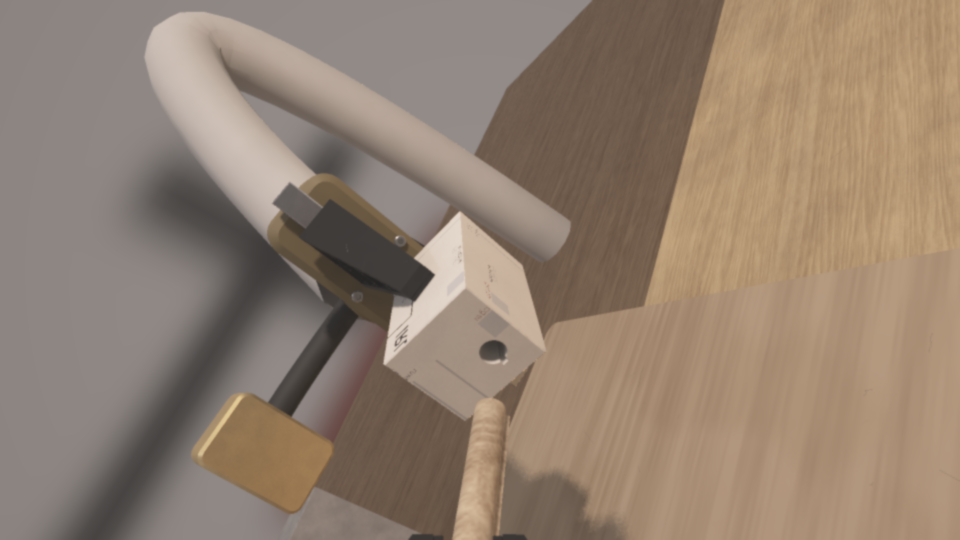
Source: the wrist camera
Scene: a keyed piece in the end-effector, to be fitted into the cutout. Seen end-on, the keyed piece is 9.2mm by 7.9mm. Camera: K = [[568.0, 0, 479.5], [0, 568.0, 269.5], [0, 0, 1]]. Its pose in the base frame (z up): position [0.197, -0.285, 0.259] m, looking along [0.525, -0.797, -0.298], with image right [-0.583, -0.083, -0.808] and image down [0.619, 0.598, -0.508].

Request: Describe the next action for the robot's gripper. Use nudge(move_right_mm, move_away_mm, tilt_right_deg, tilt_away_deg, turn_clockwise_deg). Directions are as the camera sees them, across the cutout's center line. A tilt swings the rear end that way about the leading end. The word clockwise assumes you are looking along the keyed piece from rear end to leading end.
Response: nudge(2.7, -2.5, 10, -2, 14)

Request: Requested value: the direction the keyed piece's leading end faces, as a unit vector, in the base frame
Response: [0.08, -0.99, -0.10]

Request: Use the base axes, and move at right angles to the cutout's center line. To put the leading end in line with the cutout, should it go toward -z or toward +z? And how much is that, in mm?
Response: -z, 0.3 mm

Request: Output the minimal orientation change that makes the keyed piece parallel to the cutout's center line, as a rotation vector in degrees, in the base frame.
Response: [-6, -1, 8]

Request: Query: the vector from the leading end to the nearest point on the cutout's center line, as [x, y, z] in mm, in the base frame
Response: [-3.5, -0.8, -0.3]

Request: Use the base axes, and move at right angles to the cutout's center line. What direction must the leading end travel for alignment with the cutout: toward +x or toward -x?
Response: -x

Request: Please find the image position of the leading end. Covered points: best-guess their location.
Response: (490, 409)

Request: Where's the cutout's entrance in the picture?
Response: (493, 352)

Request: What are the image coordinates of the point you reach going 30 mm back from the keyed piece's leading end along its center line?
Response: (476, 510)

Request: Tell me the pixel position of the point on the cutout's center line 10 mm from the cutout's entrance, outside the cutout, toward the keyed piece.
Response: (496, 373)

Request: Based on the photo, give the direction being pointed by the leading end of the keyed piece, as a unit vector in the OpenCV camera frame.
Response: [0.11, -0.49, 0.86]

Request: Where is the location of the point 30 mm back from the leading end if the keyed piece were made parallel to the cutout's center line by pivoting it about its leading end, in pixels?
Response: (500, 505)

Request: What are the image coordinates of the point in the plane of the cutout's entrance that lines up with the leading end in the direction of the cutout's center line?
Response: (484, 360)
